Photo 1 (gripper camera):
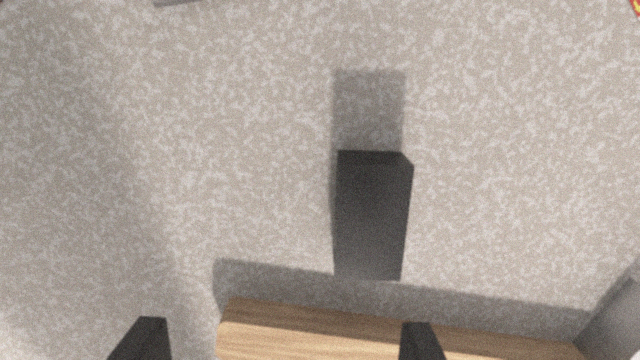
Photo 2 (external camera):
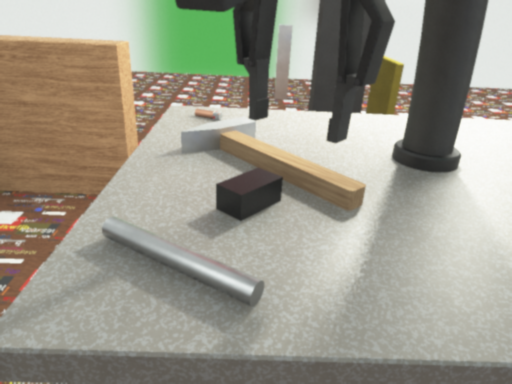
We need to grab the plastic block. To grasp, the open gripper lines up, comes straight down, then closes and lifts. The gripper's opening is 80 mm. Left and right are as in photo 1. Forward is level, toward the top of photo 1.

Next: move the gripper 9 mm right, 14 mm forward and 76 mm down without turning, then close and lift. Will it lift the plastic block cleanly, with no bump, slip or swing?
No.

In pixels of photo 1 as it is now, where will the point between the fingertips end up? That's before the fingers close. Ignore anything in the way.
[314, 215]

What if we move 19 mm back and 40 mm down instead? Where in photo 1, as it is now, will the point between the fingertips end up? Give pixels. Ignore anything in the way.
[294, 310]

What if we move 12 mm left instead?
[251, 341]

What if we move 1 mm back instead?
[285, 344]

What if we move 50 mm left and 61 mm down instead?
[199, 251]
